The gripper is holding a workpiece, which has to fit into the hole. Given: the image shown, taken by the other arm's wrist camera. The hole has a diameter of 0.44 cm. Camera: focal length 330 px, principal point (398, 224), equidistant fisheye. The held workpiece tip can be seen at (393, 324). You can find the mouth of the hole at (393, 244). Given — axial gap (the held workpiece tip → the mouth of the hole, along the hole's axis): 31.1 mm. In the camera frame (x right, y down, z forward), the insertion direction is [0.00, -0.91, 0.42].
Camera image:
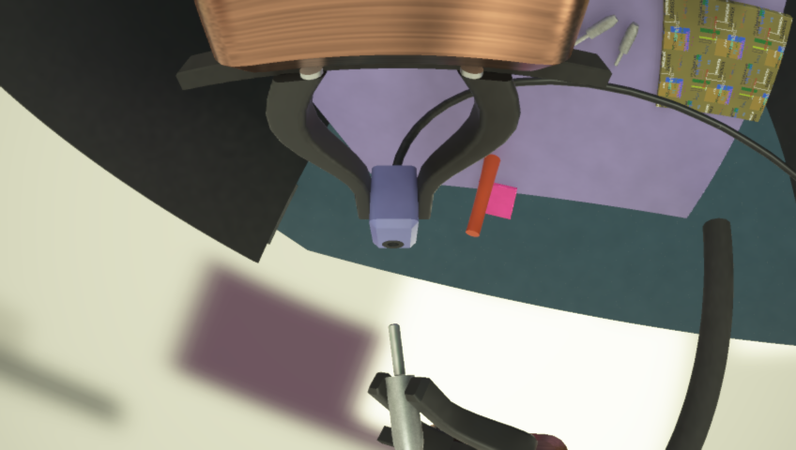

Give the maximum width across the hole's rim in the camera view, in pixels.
11
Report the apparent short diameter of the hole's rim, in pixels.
4
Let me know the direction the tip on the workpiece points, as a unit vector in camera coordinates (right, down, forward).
[-0.12, -0.86, 0.49]
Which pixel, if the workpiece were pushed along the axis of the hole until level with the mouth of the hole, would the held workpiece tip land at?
(394, 239)
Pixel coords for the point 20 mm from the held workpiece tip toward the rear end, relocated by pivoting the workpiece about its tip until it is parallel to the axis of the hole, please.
(393, 382)
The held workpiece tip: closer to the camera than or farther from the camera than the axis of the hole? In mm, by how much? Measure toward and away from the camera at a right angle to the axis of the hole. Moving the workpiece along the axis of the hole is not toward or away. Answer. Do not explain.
4.6 mm closer
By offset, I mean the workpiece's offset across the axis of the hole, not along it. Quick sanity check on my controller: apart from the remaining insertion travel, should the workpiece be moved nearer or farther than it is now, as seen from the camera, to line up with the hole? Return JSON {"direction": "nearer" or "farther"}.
{"direction": "farther"}
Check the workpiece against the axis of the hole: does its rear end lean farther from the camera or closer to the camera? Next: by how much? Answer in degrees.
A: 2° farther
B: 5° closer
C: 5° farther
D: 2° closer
B
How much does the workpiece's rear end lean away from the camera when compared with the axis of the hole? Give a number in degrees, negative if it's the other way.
-5
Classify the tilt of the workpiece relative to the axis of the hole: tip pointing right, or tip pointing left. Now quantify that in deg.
7° left
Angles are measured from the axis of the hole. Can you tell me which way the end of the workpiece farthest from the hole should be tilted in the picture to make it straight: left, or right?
Left
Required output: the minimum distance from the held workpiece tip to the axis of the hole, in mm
4.6
